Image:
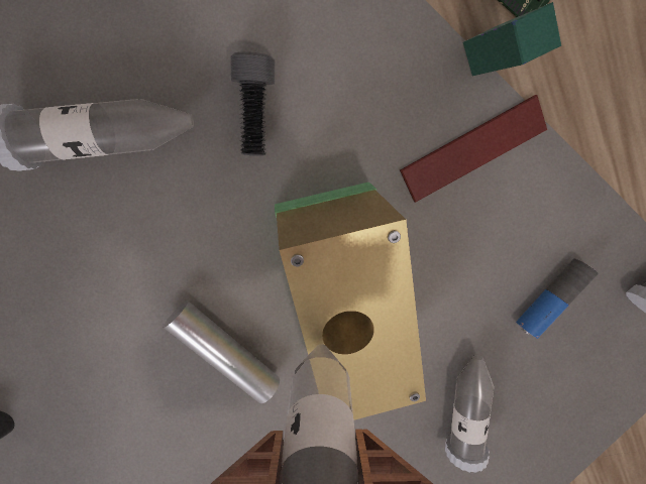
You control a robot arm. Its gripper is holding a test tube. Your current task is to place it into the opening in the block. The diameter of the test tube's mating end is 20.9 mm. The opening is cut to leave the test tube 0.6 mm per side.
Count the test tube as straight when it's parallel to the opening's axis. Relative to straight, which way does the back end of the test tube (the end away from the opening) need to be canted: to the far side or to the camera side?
Far side
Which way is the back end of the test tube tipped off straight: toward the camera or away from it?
The back end is tipped toward the camera.
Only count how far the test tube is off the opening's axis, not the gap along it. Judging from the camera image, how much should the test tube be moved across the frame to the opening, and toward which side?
12.5 mm toward the right
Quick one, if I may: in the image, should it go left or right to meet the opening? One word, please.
right
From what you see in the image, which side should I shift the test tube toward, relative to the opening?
The right
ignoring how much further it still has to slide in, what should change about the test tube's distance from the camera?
make it closer
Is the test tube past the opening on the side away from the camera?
Yes
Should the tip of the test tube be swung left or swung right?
It should be swung left.
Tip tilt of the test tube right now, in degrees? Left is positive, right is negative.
-7°
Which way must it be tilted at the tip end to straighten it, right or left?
left
